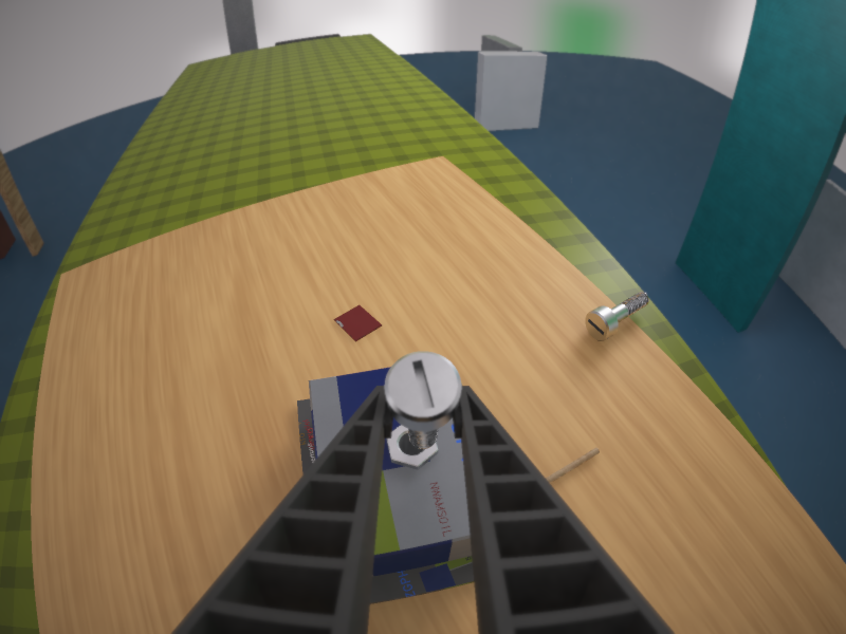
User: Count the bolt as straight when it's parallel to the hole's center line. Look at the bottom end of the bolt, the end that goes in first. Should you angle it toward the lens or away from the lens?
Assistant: toward

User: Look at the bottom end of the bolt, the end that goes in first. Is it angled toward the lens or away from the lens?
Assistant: away

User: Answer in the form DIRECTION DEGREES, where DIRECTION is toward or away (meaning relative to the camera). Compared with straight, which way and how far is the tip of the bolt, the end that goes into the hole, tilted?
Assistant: away 14

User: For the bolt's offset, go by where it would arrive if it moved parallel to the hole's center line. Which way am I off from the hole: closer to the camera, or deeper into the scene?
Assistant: Closer to the camera.

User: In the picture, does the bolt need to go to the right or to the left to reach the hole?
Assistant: It needs to go to the left.

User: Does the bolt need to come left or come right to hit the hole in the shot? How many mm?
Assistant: Left, 5 mm
